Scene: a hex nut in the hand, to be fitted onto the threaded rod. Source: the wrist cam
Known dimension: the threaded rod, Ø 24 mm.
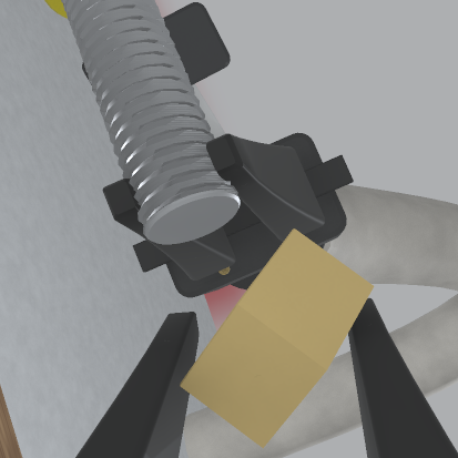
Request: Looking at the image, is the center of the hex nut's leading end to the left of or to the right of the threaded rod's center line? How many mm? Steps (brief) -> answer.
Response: Leading end at [239, 304], threaded rod at [194, 221]
Gap along the axis ≈ 22.4 mm
Pushed straight on, it lands at [203, 217]
Its miss has a component of 10.0 px to the right
Scale that way ≈ 4.37 px/mm
Offset = 10.0 / 4.37 = 2.3 mm
So: 2.3 mm right
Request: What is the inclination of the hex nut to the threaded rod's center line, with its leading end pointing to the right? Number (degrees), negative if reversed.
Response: -32
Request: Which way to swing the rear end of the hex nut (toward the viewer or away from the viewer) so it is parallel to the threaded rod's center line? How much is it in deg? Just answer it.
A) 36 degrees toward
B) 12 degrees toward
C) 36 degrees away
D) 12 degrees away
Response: B
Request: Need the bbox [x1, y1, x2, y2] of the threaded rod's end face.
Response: [149, 196, 238, 244]
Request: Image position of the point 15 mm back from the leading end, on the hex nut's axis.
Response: [294, 345]
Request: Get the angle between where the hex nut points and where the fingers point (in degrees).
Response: 74
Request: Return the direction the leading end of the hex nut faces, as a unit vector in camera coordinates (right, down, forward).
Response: [-0.81, -0.59, 0.05]
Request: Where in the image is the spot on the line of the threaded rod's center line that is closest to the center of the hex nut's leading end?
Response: [229, 309]
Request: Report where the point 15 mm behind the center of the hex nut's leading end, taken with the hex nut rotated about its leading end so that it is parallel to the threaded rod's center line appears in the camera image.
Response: [264, 369]
